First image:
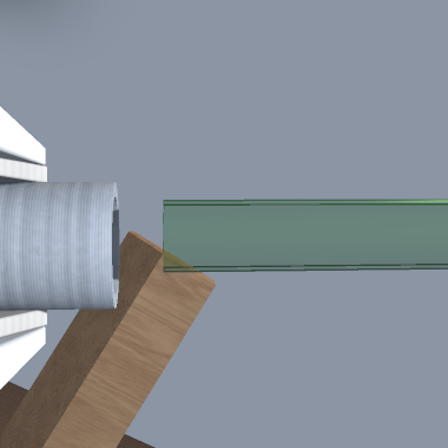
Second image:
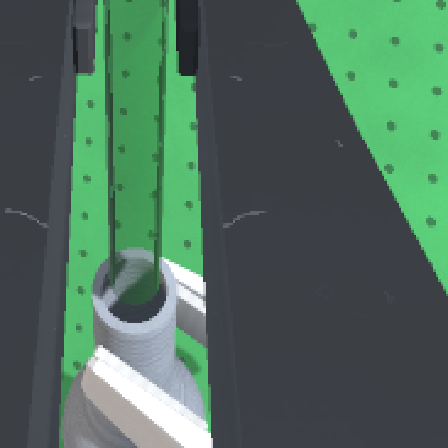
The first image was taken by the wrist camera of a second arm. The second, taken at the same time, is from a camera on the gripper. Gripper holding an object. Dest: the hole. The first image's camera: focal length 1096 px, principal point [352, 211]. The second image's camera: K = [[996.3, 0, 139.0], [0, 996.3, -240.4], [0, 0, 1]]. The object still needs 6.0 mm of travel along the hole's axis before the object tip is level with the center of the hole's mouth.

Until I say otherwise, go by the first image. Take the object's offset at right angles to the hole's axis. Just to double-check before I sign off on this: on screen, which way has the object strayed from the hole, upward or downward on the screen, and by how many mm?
Upward, 1.1 mm

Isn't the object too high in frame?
Yes

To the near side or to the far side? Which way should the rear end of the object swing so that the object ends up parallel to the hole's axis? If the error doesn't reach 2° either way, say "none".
none

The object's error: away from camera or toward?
Toward the camera.

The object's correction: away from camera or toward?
Away from the camera.
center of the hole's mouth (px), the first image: [115, 245]
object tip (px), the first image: [163, 236]
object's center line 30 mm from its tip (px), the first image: [398, 234]
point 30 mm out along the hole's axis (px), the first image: [351, 243]
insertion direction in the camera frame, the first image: [-0.99, 0.00, -0.14]
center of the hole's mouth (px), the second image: [134, 289]
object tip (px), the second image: [134, 279]
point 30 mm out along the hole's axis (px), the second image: [134, 194]
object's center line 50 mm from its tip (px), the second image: [135, 101]
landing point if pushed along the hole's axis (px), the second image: [134, 296]
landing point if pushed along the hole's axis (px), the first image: [115, 236]

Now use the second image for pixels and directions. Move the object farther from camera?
Yes
